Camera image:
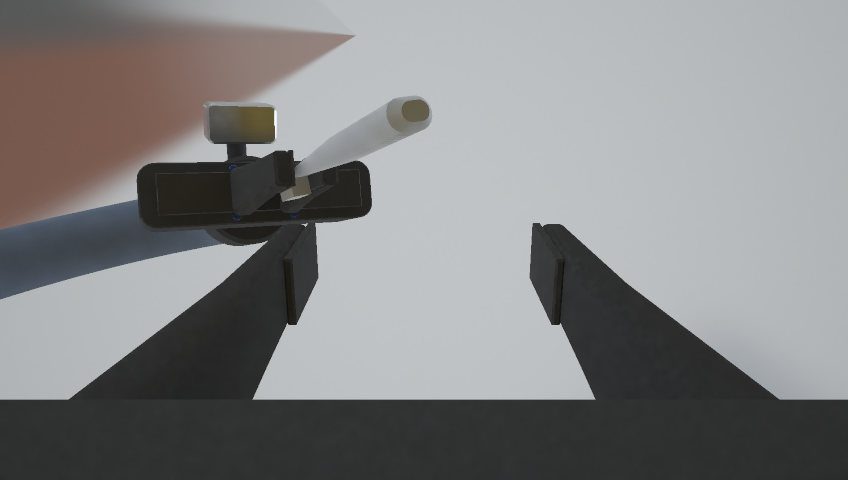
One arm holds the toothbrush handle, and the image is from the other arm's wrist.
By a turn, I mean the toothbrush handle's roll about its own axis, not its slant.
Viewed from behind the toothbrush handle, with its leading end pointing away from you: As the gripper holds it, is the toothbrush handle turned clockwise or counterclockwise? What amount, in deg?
Clockwise, 9 deg

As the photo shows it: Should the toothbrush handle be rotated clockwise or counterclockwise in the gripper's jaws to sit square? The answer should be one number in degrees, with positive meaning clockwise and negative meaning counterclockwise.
9

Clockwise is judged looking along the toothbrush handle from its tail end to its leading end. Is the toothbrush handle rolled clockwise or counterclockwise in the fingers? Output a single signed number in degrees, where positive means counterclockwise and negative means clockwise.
-9
